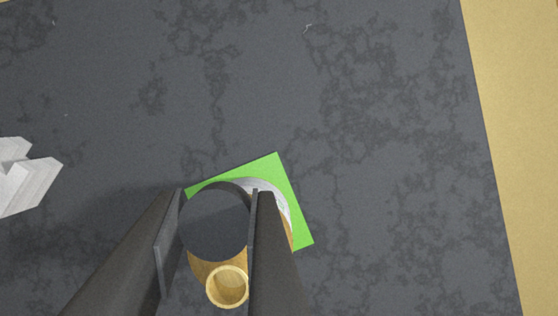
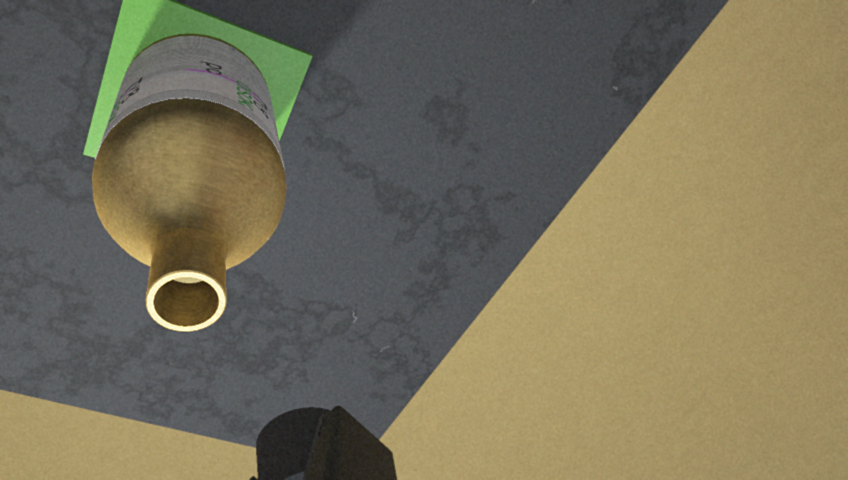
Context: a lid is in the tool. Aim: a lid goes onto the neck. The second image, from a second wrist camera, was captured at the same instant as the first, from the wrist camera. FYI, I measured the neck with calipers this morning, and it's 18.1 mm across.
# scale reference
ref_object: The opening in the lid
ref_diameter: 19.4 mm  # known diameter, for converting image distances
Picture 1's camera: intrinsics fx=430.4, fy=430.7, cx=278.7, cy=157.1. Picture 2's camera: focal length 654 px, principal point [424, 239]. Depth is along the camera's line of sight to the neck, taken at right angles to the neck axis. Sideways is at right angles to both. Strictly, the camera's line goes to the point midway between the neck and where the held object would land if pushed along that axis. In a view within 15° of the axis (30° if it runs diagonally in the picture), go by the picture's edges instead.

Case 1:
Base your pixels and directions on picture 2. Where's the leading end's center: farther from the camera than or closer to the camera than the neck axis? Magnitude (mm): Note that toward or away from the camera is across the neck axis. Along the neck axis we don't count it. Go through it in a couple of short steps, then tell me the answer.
Picture 2: leading end at [303, 439], neck at [186, 302]
Picture 1: leading end at [222, 213], neck at [227, 287]
Let g be the gap along the axis, d the offset away from picture 2's camera, and s the offset to the right in picture 2
s ≈ 25.0 mm
In picture 2 it looks 31.8 mm out along the axis: 0.6 g + 0.79 d - 0.1 s = 31.8
In picture 1 it looks -22.3 mm out along the axis: 0.38 g - 0.8 d - 0.47 s = -22.3
Solving: g = 24.5 mm, d = 24.8 mm
Answer: 24.8 mm farther
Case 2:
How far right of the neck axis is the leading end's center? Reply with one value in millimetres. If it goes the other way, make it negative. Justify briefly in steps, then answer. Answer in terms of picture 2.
Leading end at [303, 439], neck at [186, 302]
Gap along the axis ≈ 24.3 mm
Pushed straight on, it lands at [293, 369]
Its miss has a component of 102.8 px right
Scale that way ≈ 4.12 px/mm
Offset = 102.8 / 4.12 = 25.0 mm
Answer: 25.0
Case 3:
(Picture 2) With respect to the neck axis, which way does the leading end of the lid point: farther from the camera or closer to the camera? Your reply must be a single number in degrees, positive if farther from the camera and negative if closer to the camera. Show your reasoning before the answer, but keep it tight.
If it were straight, the lid would be seen about 49° from end-on
It's seen about 49° from end-on
Its back end leans 49 - 49 = 0°
Answer: 0
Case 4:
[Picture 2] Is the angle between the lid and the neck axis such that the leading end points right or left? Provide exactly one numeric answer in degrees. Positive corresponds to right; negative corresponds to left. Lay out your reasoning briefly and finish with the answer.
Leading end at [303, 439]
10 mm back along its center line: [307, 474]
If it were straight, that would be at [308, 473]
The difference has a component of 0.1 px left
At about 4.53 px/mm, that's 0.1 / 4.53 = 0.0 mm
Its back end leans asin(0.0 / 10) = 0° that way
Answer: 0
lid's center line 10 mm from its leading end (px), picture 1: [218, 219]
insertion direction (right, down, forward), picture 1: [0.00, -0.08, 1.00]
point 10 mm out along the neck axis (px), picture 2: [185, 329]
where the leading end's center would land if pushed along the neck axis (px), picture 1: [230, 200]
